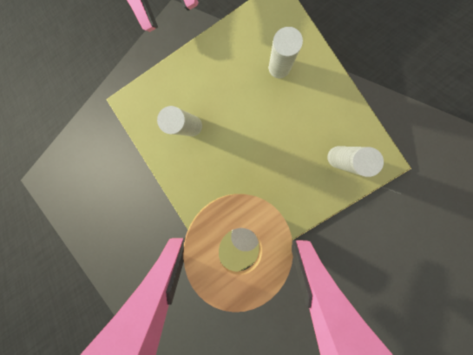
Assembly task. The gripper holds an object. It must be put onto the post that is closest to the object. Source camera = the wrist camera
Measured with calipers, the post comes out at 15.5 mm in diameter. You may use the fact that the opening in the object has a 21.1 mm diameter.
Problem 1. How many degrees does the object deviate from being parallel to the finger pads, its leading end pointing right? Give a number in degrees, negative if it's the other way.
-12

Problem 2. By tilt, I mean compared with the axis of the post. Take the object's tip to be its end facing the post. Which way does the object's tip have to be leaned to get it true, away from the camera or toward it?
Toward

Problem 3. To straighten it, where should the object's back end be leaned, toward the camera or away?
It should be leaned away from the camera.

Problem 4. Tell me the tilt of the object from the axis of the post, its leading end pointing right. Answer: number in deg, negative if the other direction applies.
-14

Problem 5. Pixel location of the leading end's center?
(238, 248)

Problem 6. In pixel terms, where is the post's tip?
(245, 237)

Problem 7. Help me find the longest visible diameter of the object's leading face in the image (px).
114

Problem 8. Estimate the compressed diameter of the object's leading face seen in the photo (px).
104

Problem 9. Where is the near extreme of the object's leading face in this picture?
(243, 194)

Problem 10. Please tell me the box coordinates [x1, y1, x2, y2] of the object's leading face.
[183, 193, 289, 307]

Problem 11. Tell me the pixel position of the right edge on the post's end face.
(259, 239)

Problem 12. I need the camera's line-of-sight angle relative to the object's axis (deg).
18

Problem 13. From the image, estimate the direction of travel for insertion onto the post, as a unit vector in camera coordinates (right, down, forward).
[0.08, -0.01, 1.00]

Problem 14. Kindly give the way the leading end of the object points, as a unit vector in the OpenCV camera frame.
[-0.19, 0.14, 0.97]

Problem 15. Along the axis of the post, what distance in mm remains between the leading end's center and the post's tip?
14.7 mm

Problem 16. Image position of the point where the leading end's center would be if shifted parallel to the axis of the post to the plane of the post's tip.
(240, 237)
